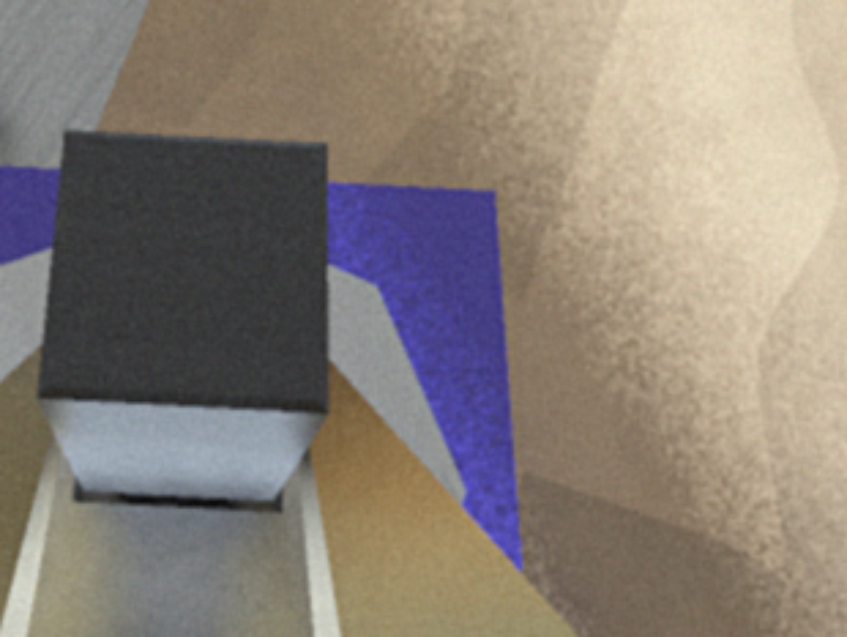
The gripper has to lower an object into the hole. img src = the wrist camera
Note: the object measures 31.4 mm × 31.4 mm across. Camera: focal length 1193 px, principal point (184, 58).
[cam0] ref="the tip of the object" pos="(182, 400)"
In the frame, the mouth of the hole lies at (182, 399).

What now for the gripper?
It's lined up and straight, so slide it straight in.
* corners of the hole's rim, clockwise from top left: (89, 294), (285, 304), (282, 513), (71, 502)
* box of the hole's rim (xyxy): [71, 294, 285, 513]
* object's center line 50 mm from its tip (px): (186, 329)
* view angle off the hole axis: 11°
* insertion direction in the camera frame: [-0.01, 0.45, 0.89]
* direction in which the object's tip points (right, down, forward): [-0.01, 0.45, 0.89]

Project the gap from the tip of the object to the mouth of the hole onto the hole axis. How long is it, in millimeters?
Hard to tell from nearly end-on: roughly 0 to 12 mm. A look from the side would settle it.
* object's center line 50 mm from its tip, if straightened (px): (186, 330)
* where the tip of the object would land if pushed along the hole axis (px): (182, 400)
